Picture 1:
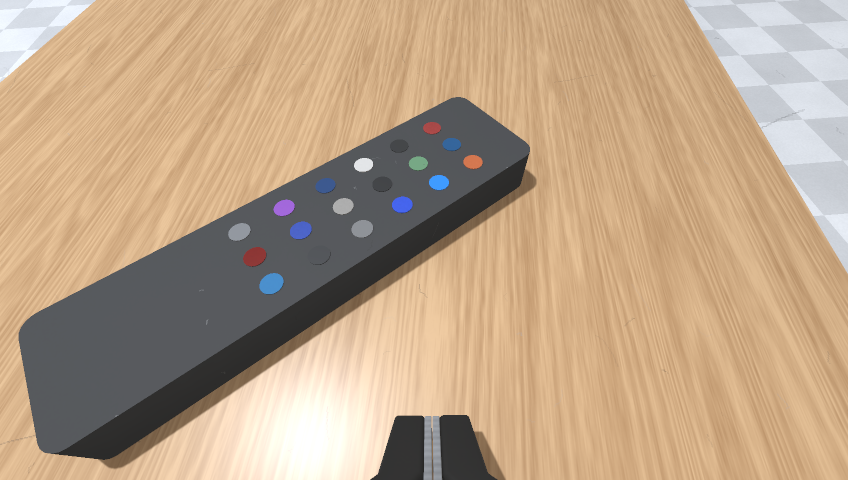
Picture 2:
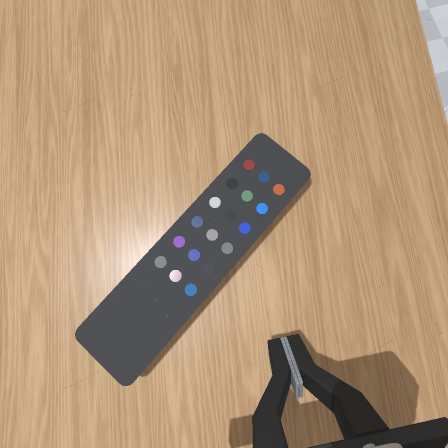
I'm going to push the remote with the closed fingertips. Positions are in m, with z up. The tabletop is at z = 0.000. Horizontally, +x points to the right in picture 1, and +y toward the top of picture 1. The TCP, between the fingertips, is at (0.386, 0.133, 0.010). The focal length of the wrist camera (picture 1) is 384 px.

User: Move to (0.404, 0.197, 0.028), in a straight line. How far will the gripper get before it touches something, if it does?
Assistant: All the way
